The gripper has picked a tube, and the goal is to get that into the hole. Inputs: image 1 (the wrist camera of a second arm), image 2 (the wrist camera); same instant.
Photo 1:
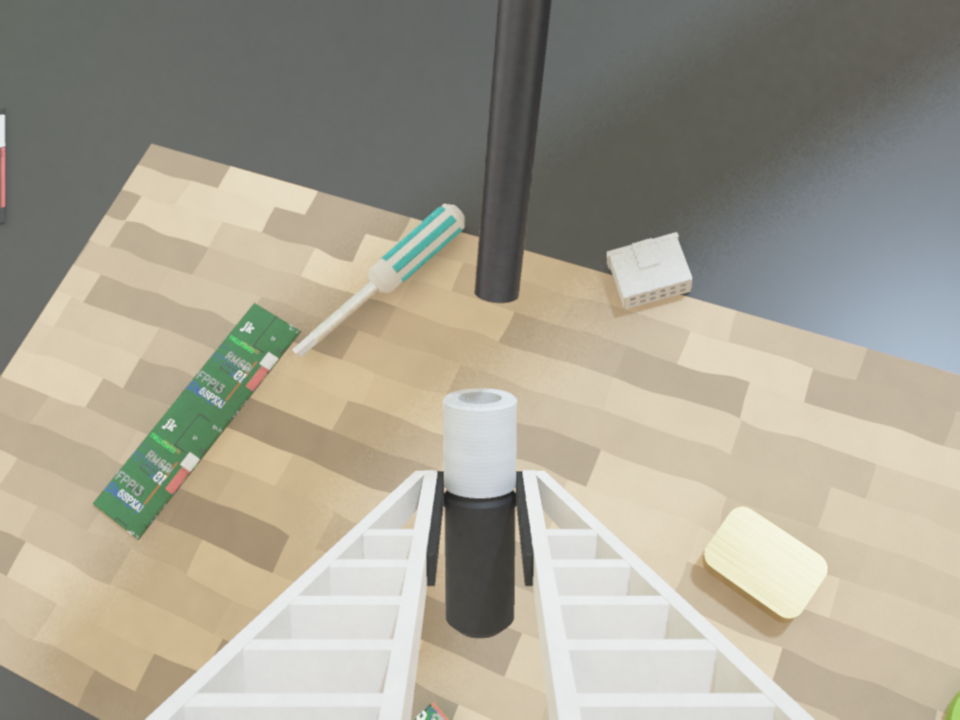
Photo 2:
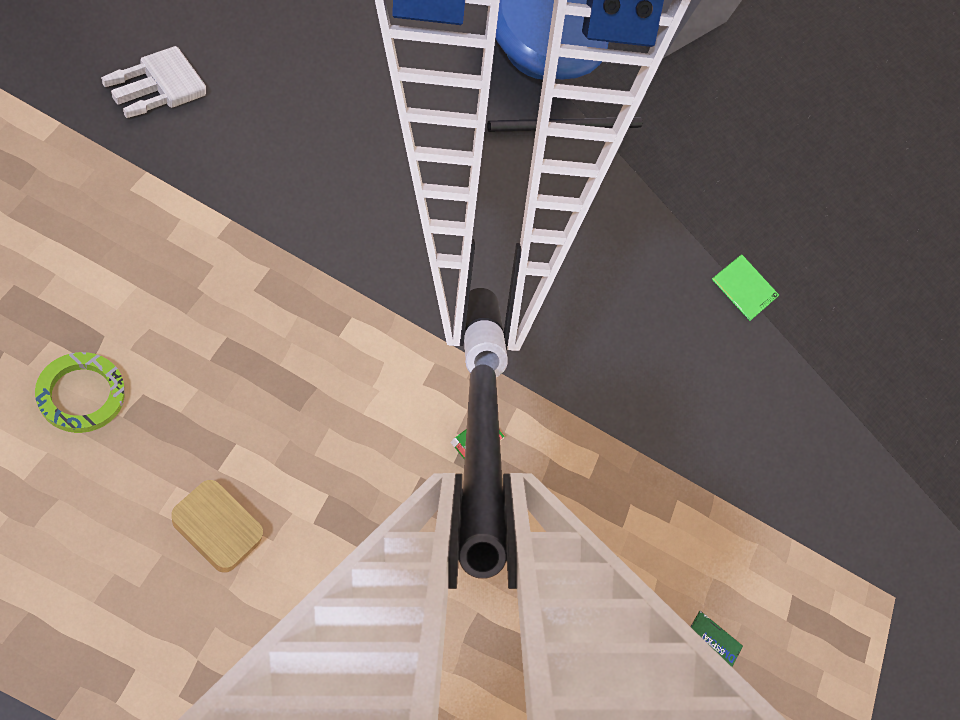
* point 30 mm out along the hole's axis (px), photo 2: [493, 418]
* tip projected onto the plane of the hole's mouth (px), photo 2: [479, 346]
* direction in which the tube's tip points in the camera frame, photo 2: [0.00, -0.22, 0.98]
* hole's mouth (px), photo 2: [486, 361]
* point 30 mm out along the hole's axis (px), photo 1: [480, 206]
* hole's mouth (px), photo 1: [480, 397]
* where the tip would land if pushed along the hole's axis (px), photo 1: [496, 406]
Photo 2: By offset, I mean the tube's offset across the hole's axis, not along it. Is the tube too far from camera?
No
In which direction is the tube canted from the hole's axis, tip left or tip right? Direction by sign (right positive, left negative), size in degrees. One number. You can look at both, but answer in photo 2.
1
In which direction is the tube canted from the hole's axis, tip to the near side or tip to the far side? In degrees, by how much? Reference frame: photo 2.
far side, 16 degrees
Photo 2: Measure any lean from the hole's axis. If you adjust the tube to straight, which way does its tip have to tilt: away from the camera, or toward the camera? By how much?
Toward the camera, 16 degrees
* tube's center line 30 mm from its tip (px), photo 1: [516, 88]
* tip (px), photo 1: [496, 293]
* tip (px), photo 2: [482, 377]
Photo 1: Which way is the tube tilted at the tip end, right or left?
Left
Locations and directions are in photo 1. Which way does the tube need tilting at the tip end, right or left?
Right
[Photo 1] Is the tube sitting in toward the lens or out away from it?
in
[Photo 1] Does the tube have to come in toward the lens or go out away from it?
out
